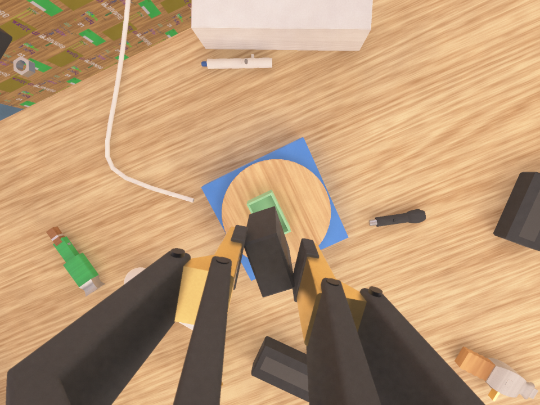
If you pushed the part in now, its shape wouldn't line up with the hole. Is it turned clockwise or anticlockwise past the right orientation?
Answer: It's turned clockwise past it.

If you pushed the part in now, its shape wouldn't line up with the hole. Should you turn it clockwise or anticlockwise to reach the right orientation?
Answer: Turn it anticlockwise.

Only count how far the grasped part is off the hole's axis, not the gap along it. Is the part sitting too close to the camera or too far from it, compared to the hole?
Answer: Too close

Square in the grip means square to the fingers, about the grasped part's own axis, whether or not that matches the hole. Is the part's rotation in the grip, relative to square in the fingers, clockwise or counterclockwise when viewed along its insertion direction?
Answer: Counterclockwise

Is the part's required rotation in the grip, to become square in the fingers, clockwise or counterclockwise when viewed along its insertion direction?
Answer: Clockwise

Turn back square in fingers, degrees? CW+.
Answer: +30°
